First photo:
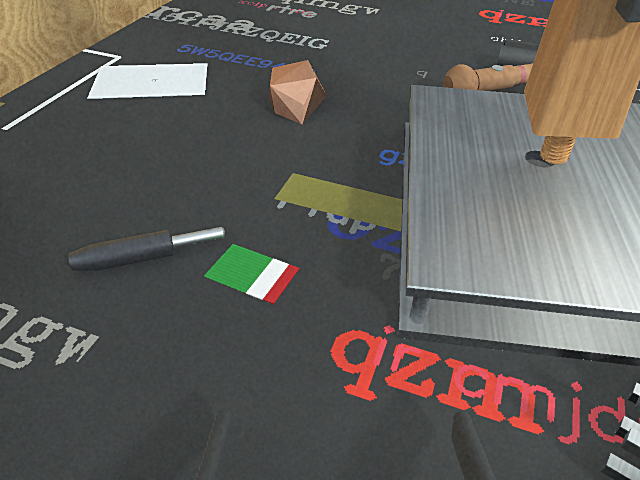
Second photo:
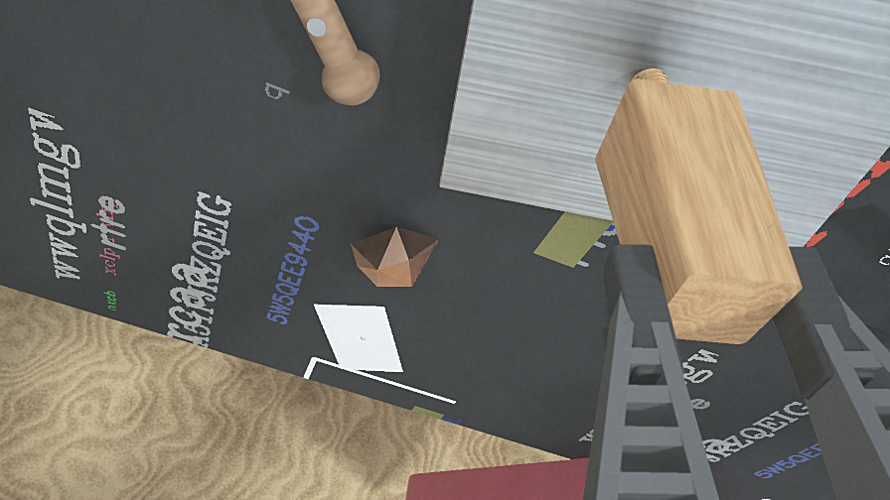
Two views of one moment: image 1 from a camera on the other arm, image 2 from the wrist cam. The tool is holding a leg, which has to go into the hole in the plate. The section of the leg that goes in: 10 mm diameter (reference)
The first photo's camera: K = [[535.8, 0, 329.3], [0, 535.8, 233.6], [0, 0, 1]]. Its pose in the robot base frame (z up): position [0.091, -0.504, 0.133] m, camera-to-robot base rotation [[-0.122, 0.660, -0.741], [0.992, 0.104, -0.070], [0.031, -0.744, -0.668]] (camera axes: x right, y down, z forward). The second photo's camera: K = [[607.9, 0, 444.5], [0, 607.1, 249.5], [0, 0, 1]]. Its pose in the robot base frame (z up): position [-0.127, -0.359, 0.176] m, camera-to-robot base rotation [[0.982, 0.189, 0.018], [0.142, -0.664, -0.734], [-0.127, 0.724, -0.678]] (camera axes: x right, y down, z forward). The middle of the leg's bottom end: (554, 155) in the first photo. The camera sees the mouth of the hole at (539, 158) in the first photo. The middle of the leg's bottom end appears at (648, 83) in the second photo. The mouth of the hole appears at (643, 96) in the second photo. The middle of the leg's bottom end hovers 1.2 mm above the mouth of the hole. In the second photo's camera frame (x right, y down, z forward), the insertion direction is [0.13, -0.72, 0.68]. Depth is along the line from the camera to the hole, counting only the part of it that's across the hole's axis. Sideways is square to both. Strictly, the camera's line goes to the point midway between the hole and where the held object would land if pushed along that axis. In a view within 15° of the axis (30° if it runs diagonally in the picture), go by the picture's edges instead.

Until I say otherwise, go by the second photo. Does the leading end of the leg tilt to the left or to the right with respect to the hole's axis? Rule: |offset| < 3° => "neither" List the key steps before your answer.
Leading end at (648, 83)
50 mm back along its center line: (692, 225)
If it were straight, that would be at (671, 212)
The difference has a component of 18.4 px to the right
At about 5.09 px/mm, that's 18.4 / 5.09 = 3.6 mm
Its rear end leans asin(3.6 / 50) = 4° that way, so its leading end points to the left
=> left

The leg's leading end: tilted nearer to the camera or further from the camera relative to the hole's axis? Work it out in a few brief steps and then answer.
If it were straight, the leg would be seen about 32° from end-on
It's seen about 39° from end-on
Its rear end leans 39 - 32 = 7° further from the camera, so its leading end points nearer to the camera
=> nearer

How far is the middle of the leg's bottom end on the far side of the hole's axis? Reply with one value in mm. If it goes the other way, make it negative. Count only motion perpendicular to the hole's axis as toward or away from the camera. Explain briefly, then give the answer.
The second photo: leading end at (648, 83), hole at (643, 96)
The first photo: leading end at (554, 155), hole at (539, 158)
Let g be the gap along the axis, d the offset away from the second photo's camera, and s the offset to the right in the second photo
s ≈ 1.6 mm
In the second photo it looks -3.2 mm out along the axis: 0.55 g + 0.83 d - 0.01 s = -3.2
In the first photo it looks 2.3 mm out along the axis: 0.86 g - 0.38 d - 0.34 s = 2.3
Solving: g = 1.2 mm, d = -4.7 mm
=> -4.7

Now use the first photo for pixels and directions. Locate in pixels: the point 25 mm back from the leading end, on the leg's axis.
(574, 96)

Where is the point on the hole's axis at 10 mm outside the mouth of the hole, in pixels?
(548, 134)

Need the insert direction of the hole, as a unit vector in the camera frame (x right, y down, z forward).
[-0.03, 0.74, 0.67]

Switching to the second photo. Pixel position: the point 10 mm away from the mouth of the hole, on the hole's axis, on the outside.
(647, 118)

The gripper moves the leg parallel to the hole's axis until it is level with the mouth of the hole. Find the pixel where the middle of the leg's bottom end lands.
(647, 81)

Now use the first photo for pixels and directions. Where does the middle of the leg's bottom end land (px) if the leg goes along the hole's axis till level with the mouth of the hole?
(553, 158)

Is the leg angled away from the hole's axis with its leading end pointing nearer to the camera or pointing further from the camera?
further

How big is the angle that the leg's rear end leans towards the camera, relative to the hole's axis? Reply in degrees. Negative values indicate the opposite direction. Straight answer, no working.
8
